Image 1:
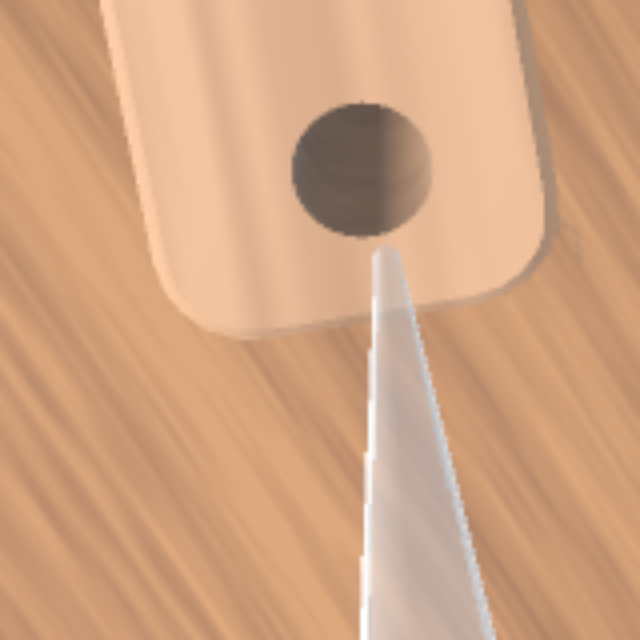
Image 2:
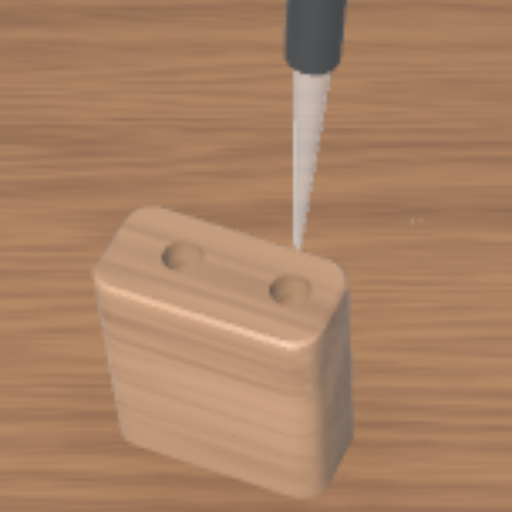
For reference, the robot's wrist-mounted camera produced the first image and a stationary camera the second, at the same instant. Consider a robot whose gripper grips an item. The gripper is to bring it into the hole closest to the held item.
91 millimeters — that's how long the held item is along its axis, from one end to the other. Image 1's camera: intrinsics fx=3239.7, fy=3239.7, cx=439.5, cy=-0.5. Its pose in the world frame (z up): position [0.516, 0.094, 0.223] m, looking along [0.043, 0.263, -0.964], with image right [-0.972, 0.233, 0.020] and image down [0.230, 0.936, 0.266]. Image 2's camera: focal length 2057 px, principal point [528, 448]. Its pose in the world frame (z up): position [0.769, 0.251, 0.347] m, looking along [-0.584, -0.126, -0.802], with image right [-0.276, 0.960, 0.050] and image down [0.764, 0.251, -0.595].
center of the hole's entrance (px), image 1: [362, 170]
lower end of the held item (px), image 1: [387, 257]
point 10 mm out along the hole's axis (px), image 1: [361, 229]
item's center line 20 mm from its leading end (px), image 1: [405, 434]
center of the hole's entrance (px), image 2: [290, 290]
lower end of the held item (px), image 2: [297, 248]
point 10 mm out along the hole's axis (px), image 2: [288, 254]
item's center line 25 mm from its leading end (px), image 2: [304, 154]
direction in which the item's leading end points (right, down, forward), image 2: [-0.14, 0.58, 0.80]
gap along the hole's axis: 11.1 mm
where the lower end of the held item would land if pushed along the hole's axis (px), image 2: [299, 287]
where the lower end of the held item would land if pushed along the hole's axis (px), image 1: [386, 190]
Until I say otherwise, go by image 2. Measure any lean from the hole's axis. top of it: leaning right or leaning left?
right
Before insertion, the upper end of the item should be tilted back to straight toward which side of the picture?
Left
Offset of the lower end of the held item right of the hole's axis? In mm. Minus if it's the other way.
1.7
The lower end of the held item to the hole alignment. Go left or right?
left
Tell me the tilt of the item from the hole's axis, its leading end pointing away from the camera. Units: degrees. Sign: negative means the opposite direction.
1
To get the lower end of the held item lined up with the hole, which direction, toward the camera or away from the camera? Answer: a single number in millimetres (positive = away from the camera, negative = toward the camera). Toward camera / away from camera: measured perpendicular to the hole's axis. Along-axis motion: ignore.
-0.4
